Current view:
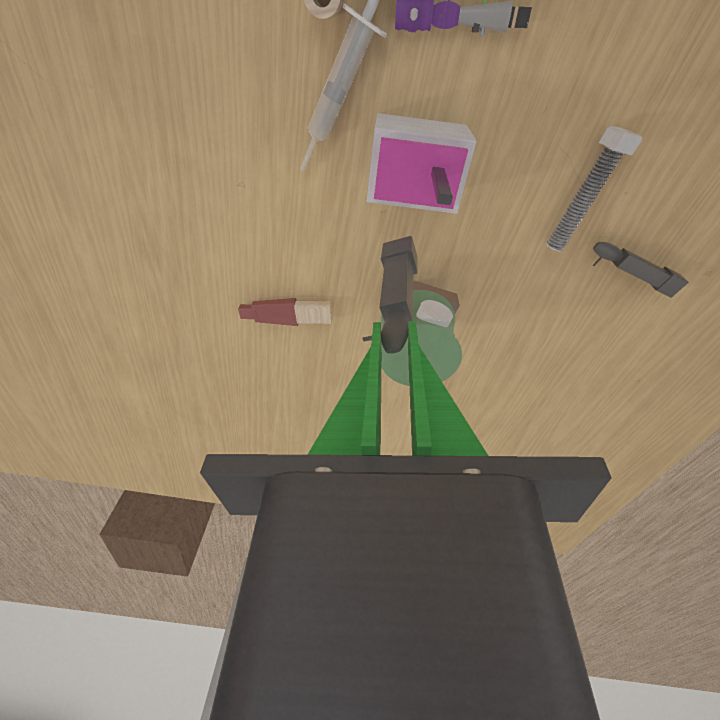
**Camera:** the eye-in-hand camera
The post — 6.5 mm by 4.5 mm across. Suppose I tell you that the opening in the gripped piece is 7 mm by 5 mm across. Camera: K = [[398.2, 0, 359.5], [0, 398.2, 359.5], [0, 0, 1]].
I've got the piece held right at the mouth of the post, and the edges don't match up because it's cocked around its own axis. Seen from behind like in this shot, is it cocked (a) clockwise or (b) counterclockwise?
b
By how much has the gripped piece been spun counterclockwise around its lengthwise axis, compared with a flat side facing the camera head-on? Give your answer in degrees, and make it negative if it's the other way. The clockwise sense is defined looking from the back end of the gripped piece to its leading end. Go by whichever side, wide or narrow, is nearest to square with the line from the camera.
18.8
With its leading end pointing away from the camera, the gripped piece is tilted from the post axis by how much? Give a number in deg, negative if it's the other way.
-1.4
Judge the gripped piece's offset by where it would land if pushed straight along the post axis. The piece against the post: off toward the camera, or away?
away
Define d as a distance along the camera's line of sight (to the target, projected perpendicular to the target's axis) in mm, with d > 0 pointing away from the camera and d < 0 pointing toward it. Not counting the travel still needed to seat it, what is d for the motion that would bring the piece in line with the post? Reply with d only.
-17.5
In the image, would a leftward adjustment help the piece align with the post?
No
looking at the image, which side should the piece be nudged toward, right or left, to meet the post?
right
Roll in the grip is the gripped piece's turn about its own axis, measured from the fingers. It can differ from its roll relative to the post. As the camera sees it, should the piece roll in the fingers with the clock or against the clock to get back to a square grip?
with the clock
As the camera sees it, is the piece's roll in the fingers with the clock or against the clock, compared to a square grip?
against the clock
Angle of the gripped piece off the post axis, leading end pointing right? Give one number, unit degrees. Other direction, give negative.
2.4
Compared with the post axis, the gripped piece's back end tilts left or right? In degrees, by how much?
2.4 degrees left
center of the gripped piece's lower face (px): (400, 250)
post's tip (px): (444, 199)
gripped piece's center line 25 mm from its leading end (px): (398, 278)
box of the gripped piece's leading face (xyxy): [382, 235, 418, 265]
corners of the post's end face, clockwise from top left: (438, 193), (453, 195), (450, 205), (436, 203)
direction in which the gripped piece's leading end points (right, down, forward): [0.11, -0.68, 0.73]
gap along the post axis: 6.4 mm
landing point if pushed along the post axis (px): (400, 244)
